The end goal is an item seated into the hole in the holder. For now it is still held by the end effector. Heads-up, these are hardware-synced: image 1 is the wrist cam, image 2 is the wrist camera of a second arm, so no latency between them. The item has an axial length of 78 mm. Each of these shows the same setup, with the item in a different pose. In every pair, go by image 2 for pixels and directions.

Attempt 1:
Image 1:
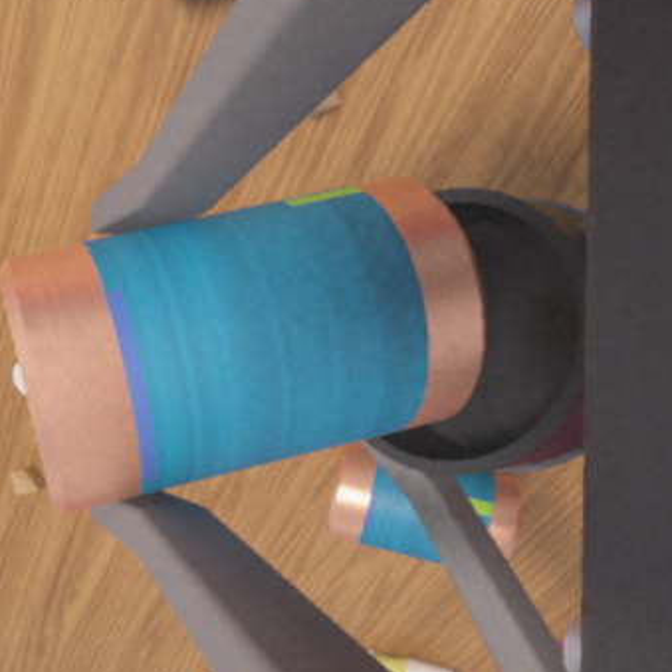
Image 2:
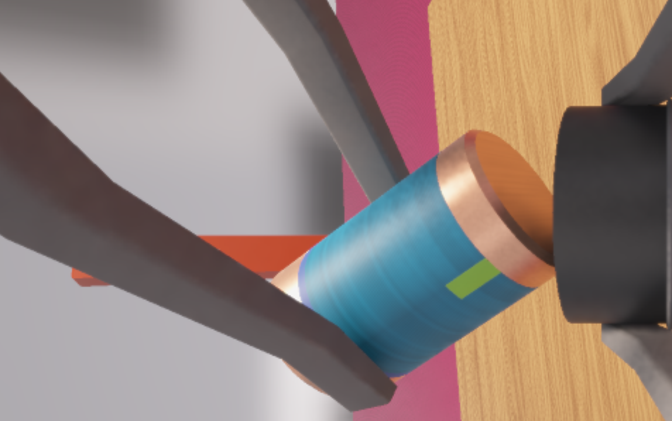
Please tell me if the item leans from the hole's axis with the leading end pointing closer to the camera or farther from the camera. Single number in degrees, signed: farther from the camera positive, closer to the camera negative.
-8
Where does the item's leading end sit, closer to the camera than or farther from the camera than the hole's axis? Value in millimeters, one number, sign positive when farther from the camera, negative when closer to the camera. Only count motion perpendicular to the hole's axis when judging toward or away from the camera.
3
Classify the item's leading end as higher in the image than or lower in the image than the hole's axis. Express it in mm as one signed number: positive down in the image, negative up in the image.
-6

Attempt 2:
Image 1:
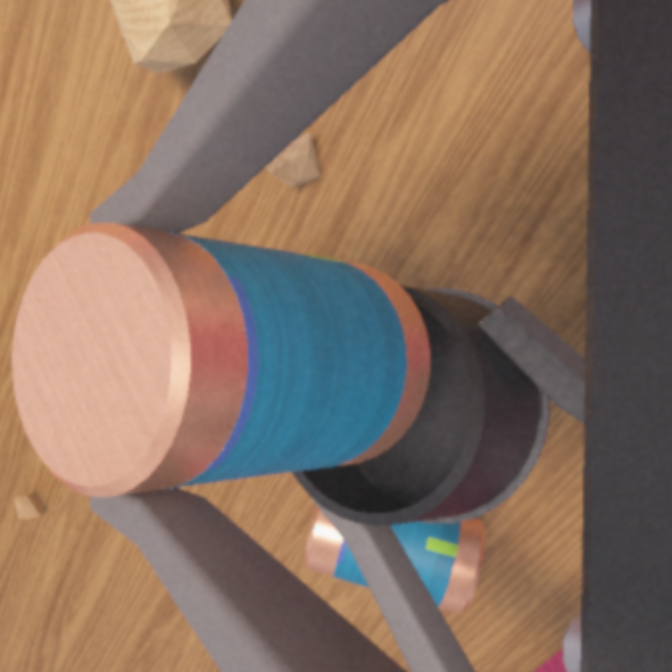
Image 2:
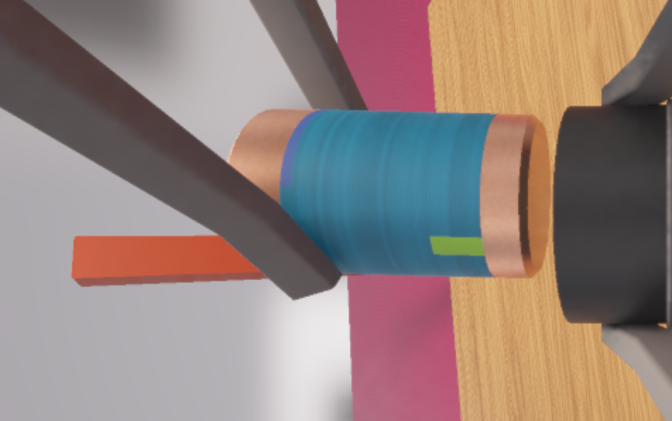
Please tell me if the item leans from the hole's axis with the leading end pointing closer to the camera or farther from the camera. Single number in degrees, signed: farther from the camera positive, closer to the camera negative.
4
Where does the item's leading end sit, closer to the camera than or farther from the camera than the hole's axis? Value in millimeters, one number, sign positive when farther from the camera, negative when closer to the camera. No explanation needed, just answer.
8
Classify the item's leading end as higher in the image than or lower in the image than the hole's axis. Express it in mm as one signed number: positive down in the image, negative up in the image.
-5
